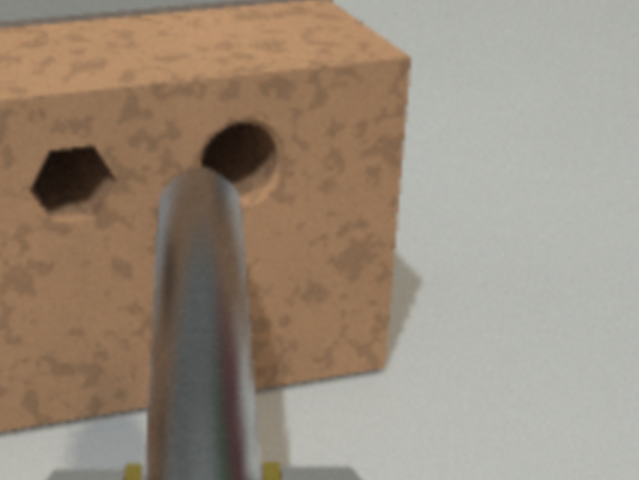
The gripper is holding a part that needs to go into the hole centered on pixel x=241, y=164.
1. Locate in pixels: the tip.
(199, 189)
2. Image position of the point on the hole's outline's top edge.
(242, 125)
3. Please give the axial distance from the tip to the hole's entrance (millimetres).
6
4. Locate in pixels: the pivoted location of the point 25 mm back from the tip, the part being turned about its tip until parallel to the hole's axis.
(277, 287)
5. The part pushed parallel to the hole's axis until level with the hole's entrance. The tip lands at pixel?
(182, 168)
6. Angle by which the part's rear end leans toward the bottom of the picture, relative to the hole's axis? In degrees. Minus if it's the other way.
+1
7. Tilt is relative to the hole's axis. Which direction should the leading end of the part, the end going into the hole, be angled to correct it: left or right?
left
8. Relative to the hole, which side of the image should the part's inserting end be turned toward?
Left
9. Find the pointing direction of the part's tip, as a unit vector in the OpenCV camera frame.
[-0.01, -0.57, 0.82]
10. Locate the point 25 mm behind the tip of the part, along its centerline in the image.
(200, 298)
